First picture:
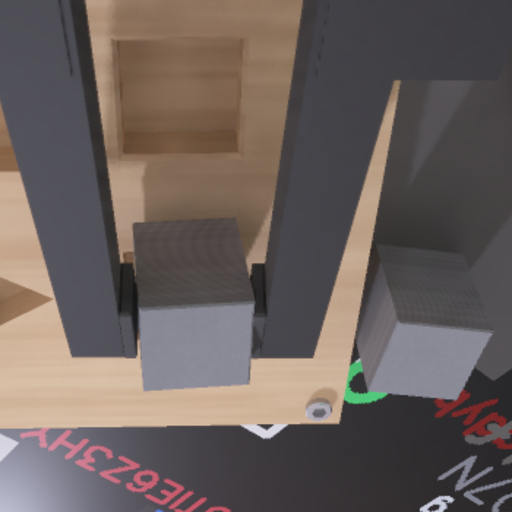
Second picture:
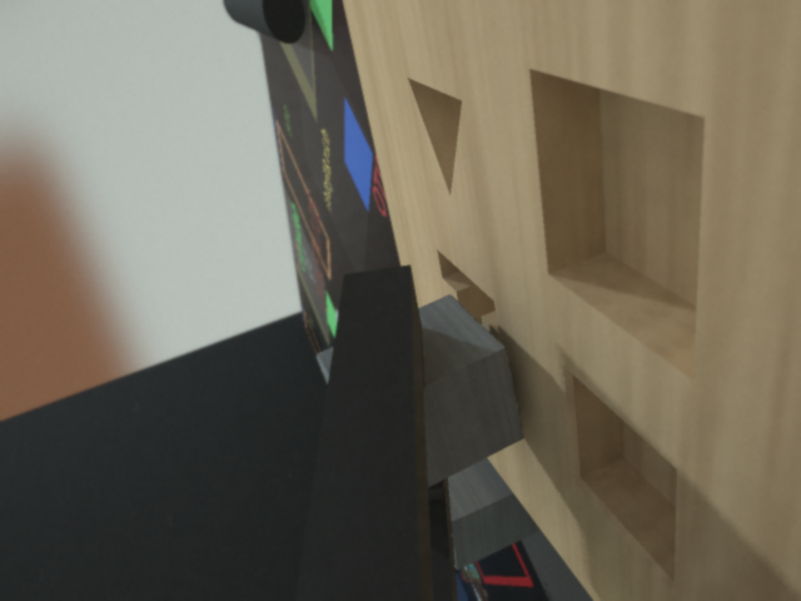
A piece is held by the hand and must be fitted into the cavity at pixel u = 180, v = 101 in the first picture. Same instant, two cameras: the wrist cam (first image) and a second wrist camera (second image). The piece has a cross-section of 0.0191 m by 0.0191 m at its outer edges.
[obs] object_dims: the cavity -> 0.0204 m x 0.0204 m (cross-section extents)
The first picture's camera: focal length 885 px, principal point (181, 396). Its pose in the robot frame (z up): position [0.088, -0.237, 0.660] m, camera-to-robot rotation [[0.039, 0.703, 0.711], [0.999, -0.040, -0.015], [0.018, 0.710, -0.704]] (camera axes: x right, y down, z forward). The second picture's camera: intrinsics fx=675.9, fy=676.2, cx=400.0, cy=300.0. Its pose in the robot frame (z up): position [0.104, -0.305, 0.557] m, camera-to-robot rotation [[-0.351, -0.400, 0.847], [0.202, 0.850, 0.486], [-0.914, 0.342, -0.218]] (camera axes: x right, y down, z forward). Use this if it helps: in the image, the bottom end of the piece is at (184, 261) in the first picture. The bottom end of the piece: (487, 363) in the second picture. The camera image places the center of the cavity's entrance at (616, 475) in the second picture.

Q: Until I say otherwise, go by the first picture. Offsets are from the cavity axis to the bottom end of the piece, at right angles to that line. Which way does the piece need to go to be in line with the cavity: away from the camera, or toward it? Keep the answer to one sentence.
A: It needs to go toward the camera.
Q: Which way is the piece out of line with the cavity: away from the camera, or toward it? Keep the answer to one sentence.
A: It is out of line away from the camera.
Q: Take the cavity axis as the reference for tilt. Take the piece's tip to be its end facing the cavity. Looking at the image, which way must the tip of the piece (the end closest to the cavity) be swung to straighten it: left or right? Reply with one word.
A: right
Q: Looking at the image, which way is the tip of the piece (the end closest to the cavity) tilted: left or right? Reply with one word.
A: left
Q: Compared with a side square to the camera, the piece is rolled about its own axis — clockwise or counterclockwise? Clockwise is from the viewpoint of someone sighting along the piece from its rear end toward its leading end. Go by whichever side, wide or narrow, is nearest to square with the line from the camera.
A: Clockwise
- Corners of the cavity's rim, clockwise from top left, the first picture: (116, 42), (244, 41), (238, 155), (123, 156)
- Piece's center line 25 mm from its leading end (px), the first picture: (196, 348)
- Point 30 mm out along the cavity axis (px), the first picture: (184, 201)
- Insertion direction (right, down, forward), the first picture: [-0.02, -0.71, 0.70]
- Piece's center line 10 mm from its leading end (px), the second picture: (434, 389)
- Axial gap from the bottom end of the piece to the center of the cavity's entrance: 2.5 mm
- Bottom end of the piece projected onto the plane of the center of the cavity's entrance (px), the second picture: (500, 358)
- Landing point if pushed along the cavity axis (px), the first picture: (184, 253)
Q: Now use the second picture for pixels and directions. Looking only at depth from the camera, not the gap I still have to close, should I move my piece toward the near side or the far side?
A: Toward the near side.
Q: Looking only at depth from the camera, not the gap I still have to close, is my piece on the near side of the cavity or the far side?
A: It's on the far side.
